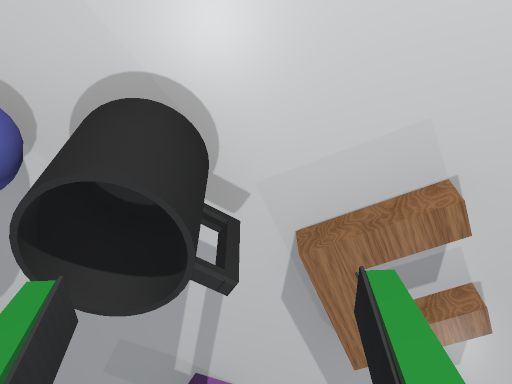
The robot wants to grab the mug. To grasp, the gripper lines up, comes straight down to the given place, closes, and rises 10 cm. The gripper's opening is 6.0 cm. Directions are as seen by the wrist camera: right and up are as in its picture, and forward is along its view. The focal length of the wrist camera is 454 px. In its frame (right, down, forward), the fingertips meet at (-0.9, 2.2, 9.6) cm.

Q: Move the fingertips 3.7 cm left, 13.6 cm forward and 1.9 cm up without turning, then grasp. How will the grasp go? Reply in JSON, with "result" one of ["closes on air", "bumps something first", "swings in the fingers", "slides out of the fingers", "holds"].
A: {"result": "holds"}
